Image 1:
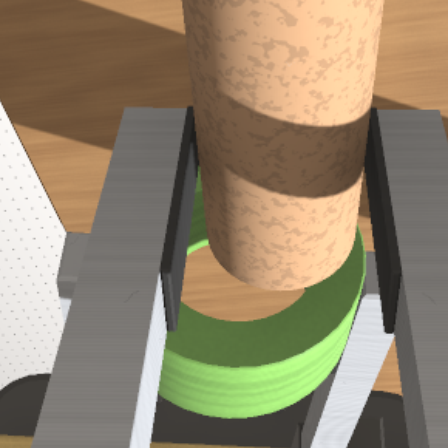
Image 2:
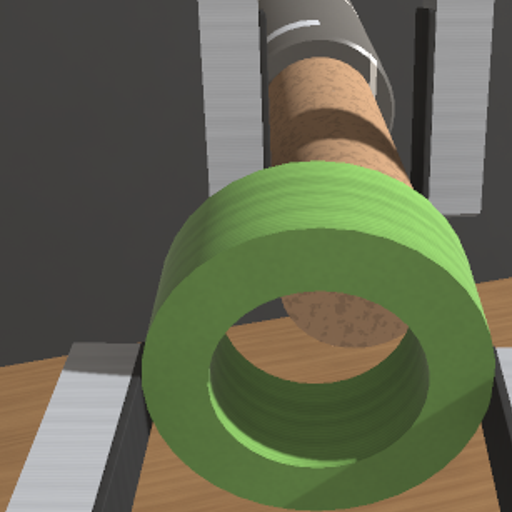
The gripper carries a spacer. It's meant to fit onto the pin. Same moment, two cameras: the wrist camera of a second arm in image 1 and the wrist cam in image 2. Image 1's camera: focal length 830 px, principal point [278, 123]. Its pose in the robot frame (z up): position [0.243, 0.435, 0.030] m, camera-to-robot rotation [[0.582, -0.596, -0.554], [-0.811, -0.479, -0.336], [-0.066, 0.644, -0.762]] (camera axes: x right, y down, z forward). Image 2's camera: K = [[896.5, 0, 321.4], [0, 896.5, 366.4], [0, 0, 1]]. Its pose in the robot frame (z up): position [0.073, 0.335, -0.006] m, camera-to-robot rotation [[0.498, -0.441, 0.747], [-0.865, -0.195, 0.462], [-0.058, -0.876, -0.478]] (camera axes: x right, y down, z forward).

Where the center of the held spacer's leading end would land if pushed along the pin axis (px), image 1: [236, 225]
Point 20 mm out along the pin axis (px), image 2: [384, 369]
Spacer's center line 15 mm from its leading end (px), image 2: [318, 378]
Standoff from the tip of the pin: 5.9 mm
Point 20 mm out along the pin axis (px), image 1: [280, 297]
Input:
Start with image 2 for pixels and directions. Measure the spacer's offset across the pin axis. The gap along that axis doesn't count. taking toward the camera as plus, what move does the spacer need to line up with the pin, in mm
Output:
-1.3 mm
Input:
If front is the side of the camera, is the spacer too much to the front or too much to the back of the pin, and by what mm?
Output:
Too much to the front, 1.3 mm.
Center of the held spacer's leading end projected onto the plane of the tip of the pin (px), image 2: [312, 282]
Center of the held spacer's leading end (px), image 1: [238, 248]
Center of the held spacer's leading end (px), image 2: [316, 306]
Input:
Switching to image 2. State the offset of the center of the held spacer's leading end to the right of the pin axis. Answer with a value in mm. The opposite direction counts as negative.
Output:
-6.3
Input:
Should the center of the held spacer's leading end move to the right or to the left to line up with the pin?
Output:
Right
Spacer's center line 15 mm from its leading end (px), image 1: [234, 298]
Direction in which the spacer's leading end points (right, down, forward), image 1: [0.08, -0.66, -0.74]
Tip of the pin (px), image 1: [281, 225]
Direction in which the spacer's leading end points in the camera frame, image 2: [-0.02, -0.59, 0.81]
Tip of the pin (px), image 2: [361, 280]
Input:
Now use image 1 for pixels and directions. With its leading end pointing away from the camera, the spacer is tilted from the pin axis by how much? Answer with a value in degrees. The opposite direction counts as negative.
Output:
-1
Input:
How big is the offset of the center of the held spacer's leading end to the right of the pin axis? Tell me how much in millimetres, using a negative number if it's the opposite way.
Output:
-6.4
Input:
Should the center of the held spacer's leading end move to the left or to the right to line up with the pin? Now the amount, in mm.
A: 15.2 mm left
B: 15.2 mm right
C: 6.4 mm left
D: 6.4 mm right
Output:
D
